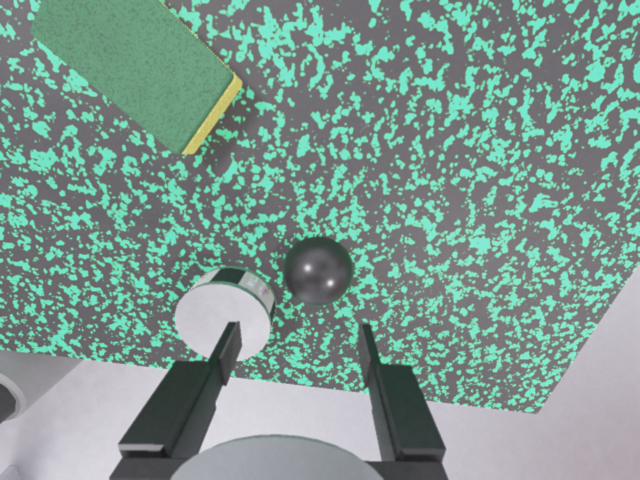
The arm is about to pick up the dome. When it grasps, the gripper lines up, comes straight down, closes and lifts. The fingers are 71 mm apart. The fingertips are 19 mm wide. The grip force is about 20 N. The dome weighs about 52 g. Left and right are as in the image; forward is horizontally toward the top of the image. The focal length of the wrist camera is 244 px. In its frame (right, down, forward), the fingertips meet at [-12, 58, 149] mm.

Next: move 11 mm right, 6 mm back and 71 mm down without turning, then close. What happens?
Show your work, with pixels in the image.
Open fingertips: [278, 282] and [357, 283]
Their height above the table: 23 mm
Way in: clear.
The fingers overlap it by 11 mm from their tips.
They meet a corner or a slope.
That's too steep for friction to hold.
Answer: It slips out of the fingers as they lift.

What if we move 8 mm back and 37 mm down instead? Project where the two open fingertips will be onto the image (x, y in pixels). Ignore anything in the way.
[257, 308] and [350, 309]

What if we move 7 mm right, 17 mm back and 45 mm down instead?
[269, 311] and [356, 313]
